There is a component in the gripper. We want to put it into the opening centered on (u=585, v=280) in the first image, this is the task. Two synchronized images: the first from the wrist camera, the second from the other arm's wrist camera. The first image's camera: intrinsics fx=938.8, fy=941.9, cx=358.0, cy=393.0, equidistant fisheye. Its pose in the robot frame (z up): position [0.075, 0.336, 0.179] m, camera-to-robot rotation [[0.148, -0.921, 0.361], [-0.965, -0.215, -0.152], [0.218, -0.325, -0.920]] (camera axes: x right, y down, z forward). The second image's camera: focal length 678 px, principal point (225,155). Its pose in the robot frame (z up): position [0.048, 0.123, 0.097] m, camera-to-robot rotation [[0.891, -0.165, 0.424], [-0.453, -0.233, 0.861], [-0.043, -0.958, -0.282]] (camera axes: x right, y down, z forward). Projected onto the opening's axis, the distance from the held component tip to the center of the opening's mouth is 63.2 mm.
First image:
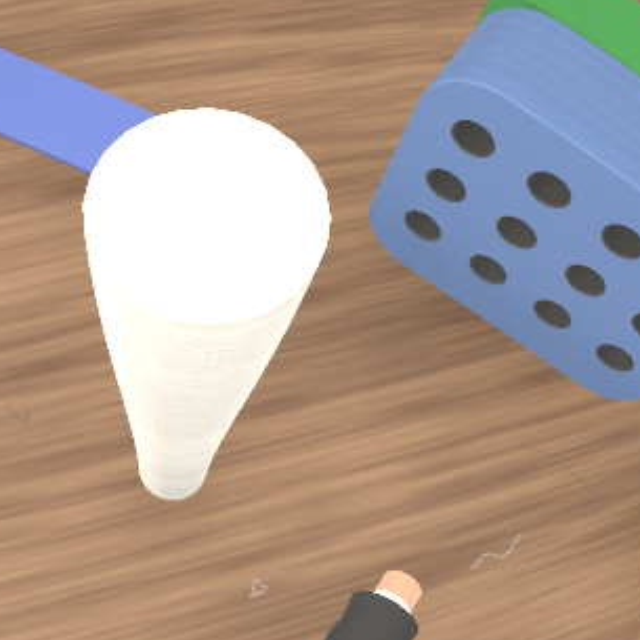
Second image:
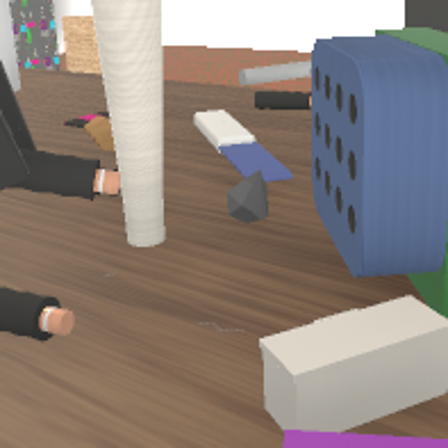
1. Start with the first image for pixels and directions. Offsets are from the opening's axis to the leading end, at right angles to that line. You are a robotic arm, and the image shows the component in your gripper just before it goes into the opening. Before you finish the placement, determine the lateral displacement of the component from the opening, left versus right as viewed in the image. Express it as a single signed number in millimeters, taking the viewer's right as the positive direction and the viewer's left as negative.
-1.1 mm

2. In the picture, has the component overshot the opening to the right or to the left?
It has overshot to the left.

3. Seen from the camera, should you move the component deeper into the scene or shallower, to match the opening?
Shallower

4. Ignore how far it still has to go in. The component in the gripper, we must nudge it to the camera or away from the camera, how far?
To the camera, 5.9 mm.

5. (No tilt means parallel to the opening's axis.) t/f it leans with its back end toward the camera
true

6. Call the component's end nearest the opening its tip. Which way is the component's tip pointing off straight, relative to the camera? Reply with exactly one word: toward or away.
away
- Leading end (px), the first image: (403,582)
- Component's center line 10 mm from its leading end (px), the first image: (373,632)
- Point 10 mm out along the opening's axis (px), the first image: (563,321)
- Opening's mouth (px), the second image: (338,149)
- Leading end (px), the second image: (118,183)
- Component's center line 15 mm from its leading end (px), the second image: (65,175)
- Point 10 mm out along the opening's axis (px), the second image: (304,152)
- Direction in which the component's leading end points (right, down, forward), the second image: [0.98, 0.15, 0.08]
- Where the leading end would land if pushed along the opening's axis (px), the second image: (338,169)
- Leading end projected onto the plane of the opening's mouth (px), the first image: (570,293)

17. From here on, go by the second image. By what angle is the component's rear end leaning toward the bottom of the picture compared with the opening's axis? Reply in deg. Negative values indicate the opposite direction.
-12

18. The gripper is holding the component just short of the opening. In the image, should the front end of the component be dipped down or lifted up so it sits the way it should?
up

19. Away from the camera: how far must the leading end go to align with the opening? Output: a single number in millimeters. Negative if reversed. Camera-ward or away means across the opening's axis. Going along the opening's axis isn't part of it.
-2.0

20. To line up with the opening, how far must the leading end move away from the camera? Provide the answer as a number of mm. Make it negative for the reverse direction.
-2.0
